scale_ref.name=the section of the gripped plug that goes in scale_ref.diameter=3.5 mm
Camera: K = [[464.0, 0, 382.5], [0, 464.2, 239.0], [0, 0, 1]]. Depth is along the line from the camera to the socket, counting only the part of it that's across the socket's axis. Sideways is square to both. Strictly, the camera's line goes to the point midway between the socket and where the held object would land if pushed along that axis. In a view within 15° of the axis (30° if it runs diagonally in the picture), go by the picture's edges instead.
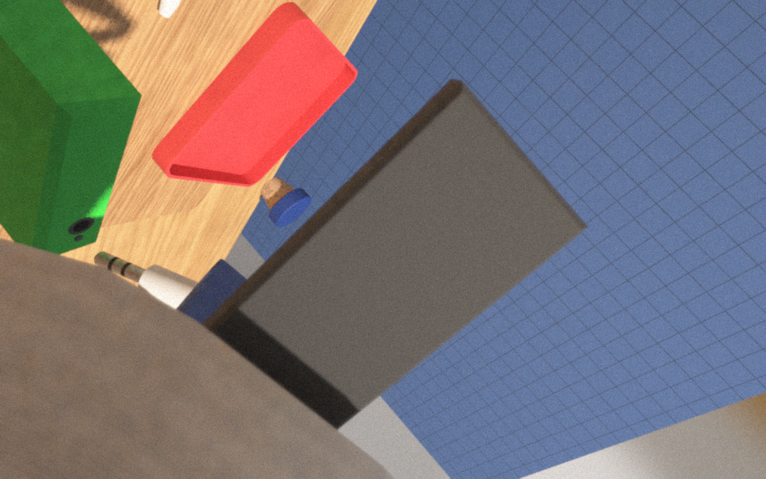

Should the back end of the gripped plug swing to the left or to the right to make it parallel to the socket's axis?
left

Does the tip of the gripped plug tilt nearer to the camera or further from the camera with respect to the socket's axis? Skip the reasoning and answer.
further

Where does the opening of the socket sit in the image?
(81, 225)

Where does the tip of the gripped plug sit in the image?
(98, 257)

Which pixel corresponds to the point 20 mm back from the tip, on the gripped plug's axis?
(171, 288)

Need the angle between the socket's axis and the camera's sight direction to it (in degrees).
61.8 degrees

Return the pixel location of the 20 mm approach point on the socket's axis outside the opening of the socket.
(131, 288)

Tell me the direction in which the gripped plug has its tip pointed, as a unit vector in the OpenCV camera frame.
[-0.92, -0.37, 0.11]

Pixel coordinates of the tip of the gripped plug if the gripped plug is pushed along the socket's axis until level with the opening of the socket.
(76, 229)
